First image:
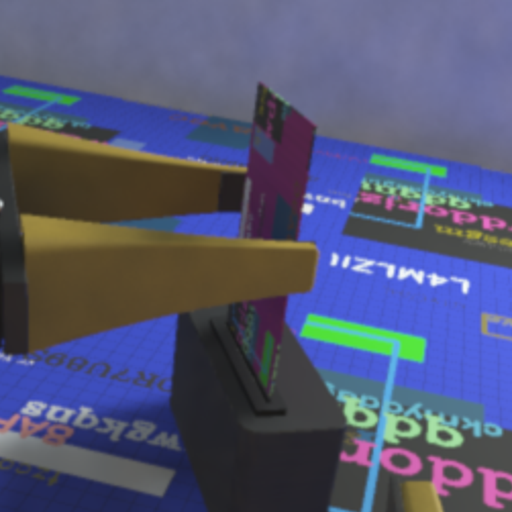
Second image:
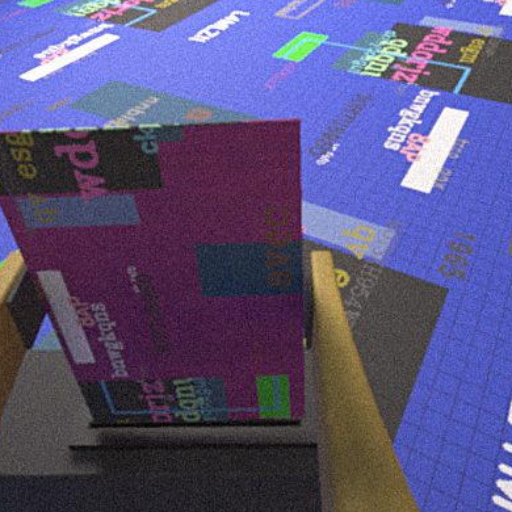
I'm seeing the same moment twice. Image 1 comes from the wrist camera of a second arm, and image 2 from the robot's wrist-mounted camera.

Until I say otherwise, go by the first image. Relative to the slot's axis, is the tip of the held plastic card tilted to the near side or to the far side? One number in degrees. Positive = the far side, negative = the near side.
-2

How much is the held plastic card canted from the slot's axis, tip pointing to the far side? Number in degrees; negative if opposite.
-2

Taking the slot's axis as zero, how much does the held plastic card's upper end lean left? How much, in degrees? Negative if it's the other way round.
0

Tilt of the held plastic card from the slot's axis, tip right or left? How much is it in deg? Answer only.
0°

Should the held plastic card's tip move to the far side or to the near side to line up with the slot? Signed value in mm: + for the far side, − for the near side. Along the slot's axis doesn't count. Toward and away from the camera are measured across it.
1.3

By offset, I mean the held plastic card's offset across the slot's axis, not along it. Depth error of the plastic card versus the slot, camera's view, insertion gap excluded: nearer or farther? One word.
nearer
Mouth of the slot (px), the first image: (245, 358)
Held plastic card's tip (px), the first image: (247, 355)
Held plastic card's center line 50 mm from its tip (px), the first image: (268, 216)
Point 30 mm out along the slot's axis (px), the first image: (256, 279)
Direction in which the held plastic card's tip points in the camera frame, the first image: [-0.14, 0.87, 0.47]
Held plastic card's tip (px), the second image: (199, 419)
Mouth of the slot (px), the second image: (194, 423)
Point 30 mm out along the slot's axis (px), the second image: (181, 353)
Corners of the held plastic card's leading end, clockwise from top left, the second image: (101, 420), (299, 414), (299, 418), (100, 423)
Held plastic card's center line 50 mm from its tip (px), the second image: (168, 282)
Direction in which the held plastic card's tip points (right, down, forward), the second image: [0.05, 0.81, 0.58]
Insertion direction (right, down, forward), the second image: [0.02, 0.80, 0.60]
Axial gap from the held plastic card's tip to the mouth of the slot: 2.1 mm
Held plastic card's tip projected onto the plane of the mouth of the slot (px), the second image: (200, 423)
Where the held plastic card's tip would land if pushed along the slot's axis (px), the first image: (247, 360)
